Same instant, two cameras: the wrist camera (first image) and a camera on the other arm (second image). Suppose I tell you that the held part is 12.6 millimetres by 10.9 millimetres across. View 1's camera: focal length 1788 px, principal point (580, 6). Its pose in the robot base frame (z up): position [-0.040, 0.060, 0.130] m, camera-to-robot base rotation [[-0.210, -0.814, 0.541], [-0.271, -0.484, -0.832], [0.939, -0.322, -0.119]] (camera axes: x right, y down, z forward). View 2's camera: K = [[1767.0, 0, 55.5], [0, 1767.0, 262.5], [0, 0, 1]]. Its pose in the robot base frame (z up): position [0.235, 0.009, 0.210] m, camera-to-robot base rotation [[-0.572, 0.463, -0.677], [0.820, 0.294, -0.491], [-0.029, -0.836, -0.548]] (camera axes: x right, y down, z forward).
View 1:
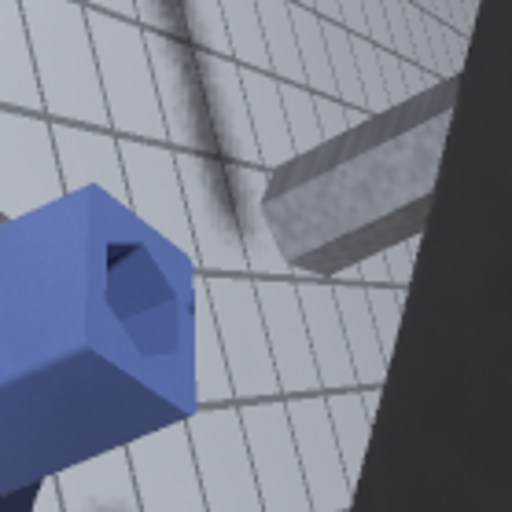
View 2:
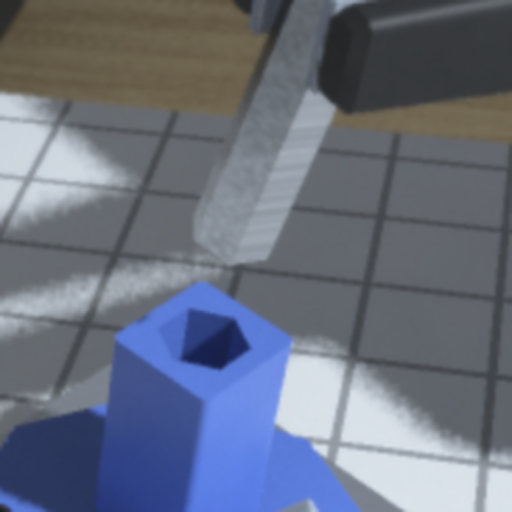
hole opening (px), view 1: (142, 298)
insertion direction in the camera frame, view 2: [-0.07, 0.78, 0.63]
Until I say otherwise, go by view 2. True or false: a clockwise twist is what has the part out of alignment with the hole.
True
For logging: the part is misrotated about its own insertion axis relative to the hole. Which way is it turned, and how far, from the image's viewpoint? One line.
clockwise 20 degrees
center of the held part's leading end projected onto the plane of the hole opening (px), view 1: (134, 295)
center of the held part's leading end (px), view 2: (230, 235)
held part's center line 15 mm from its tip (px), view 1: (414, 166)
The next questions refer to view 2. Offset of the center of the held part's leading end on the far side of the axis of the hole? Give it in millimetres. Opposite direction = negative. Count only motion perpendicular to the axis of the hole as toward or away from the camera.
-0.5
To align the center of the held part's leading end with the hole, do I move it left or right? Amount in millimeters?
left, 1.4 mm
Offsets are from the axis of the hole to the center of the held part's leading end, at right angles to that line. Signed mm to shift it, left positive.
1.4 mm
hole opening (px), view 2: (204, 338)
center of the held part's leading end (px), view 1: (300, 222)
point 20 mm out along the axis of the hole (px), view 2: (221, 234)
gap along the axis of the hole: 20.4 mm
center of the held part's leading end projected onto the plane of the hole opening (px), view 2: (212, 342)
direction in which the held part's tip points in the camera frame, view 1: [-0.82, 0.42, 0.39]
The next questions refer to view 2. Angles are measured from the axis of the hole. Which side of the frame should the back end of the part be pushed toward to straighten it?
Left
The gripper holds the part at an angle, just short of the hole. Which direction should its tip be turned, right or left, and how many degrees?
Right, 11 degrees
